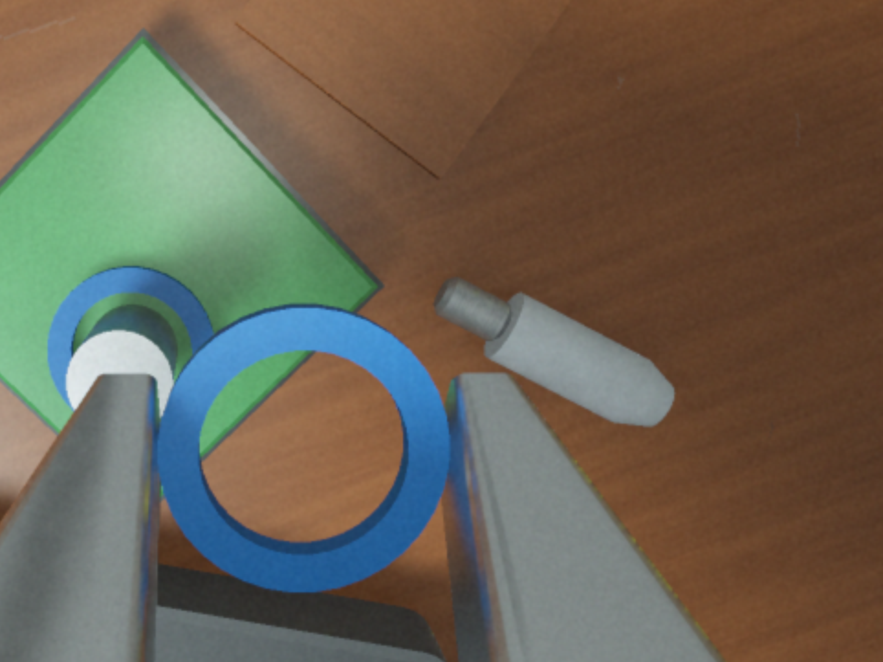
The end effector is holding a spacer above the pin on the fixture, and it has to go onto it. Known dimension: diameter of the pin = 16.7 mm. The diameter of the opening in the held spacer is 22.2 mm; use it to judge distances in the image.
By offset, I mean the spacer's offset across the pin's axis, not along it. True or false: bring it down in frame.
True

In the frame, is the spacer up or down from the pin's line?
It's up from the line in the frame.

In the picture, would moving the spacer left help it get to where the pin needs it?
Yes
